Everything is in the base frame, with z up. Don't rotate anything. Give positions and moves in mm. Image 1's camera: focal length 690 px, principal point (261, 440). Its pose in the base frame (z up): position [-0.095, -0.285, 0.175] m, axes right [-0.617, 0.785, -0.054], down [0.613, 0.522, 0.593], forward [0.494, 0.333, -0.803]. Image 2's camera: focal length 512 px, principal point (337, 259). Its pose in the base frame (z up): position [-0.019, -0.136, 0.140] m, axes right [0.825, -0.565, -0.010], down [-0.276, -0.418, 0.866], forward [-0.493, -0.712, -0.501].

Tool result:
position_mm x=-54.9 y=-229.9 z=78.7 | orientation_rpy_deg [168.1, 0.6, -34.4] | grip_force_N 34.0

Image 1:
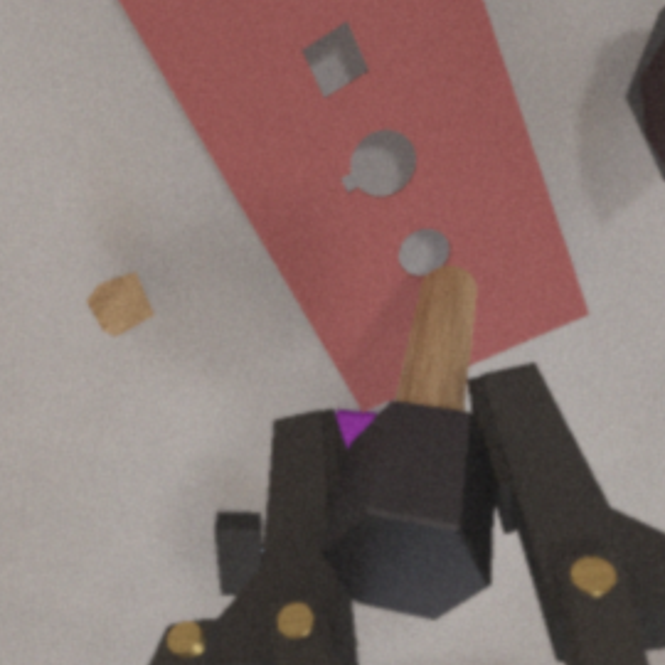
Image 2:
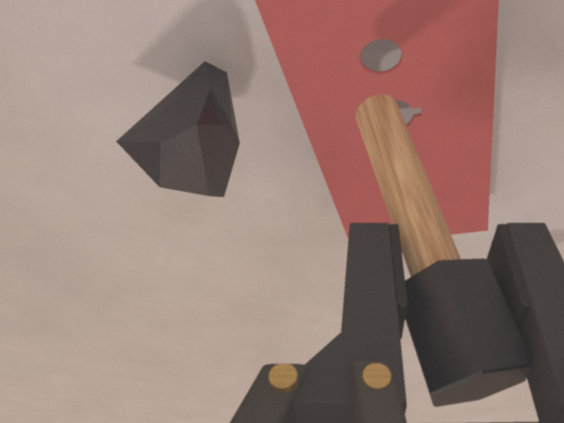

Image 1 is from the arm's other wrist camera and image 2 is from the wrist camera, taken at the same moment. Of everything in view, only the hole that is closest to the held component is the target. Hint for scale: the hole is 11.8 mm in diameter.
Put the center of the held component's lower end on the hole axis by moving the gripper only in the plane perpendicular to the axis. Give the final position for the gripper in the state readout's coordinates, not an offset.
x=-53.4 y=-231.1 z=78.7
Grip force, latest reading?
34.0 N
